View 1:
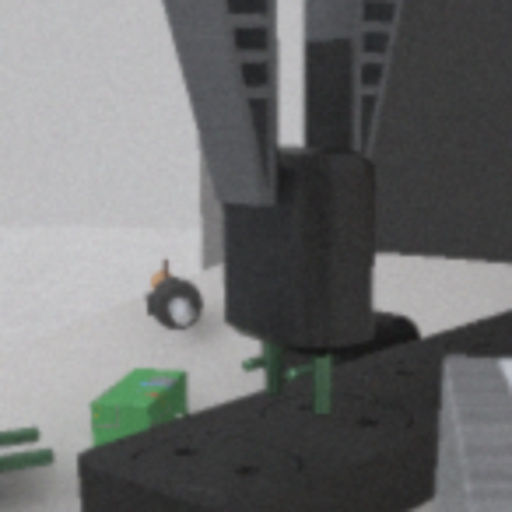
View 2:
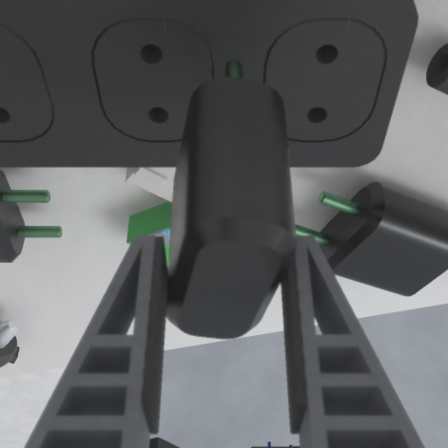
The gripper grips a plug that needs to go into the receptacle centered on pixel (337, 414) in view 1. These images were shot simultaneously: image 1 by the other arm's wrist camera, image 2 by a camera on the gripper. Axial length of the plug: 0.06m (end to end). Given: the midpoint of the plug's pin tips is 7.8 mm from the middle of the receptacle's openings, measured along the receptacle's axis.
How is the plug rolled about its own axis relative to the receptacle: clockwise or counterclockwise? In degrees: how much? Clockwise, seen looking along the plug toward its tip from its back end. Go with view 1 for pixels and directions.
clockwise, 12°
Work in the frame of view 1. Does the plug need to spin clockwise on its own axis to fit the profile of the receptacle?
no
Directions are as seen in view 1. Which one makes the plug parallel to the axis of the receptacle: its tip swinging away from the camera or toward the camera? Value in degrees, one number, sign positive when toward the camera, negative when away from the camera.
0
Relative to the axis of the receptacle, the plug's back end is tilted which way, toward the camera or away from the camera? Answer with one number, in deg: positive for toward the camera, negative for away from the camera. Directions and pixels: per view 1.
0
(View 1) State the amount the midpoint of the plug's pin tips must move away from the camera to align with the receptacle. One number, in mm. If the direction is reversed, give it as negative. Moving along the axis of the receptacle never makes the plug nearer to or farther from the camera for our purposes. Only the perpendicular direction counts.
+16
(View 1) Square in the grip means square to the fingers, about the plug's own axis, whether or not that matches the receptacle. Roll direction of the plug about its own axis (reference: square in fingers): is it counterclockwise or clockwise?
clockwise
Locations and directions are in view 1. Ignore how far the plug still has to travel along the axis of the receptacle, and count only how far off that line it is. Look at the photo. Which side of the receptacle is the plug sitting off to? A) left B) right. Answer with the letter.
A
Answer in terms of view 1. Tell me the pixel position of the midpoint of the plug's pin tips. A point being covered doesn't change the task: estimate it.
[296, 404]
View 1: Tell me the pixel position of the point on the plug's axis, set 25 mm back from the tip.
[296, 300]
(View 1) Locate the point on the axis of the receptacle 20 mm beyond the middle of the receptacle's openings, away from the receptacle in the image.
[337, 338]
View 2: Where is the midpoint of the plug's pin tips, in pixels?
[225, 98]
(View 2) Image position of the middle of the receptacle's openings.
[155, 86]
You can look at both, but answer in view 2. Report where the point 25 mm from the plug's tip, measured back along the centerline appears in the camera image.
[225, 168]
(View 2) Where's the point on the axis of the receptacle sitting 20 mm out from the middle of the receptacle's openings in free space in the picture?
[149, 138]
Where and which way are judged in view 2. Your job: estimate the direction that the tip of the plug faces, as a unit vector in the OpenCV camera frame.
[0.00, -0.82, 0.57]
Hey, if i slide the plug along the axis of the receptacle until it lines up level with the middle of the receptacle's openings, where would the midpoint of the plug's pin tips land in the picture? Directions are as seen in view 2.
[225, 79]
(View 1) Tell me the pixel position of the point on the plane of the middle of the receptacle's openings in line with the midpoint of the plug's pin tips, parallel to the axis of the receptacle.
[297, 435]
